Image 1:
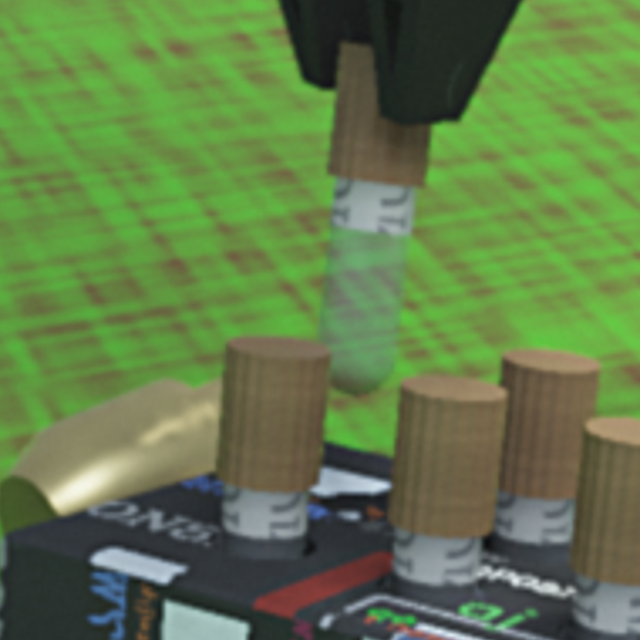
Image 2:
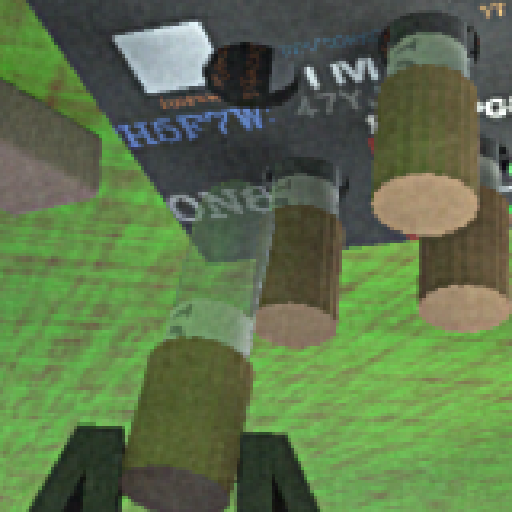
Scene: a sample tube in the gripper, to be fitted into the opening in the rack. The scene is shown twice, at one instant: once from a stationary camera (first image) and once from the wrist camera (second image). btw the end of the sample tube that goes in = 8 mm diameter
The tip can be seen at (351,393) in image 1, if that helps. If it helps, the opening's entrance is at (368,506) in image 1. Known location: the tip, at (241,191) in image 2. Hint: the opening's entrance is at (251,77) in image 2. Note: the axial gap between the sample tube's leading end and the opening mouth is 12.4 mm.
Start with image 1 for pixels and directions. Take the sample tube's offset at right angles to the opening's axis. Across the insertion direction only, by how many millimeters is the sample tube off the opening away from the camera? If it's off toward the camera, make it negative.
-2.5 mm
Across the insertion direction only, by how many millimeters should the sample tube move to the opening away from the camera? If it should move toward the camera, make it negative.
+2.5 mm
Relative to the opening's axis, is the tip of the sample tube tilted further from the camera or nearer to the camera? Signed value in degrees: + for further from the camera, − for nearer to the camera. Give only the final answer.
-6
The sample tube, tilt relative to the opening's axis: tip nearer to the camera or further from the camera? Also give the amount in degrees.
6° nearer
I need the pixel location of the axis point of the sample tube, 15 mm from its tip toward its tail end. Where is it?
(368,247)
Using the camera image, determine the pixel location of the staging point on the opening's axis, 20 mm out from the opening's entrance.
(386,319)
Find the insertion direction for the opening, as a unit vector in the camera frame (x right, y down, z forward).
[-0.14, 0.95, 0.27]
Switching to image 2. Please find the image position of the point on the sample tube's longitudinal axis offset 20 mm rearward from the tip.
(205,350)
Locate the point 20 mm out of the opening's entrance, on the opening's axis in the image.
(231,231)
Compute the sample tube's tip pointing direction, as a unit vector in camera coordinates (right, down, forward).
[0.13, -0.80, 0.58]
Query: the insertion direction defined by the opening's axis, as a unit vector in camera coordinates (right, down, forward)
[0.06, -0.86, 0.51]
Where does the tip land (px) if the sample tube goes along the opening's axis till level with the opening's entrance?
(252,100)
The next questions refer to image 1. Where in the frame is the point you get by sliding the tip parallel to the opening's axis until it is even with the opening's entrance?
(341,510)
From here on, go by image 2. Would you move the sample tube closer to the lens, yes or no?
Yes
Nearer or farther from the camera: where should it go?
nearer
